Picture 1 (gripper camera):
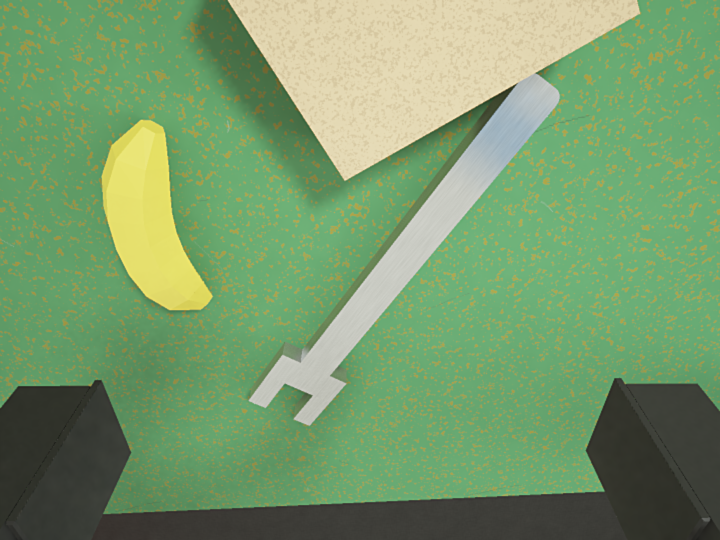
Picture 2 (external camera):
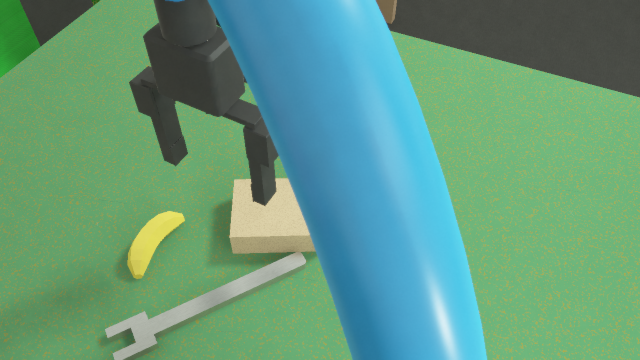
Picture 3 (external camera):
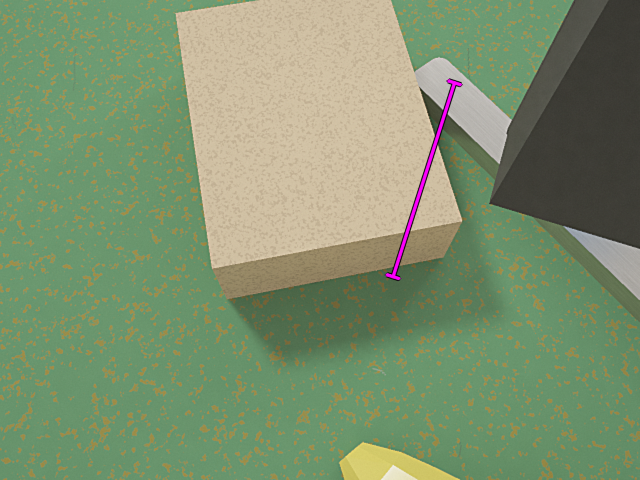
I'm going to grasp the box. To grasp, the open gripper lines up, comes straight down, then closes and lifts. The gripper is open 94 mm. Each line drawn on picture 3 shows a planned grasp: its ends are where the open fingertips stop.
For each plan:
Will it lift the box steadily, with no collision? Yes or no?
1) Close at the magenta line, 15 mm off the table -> No
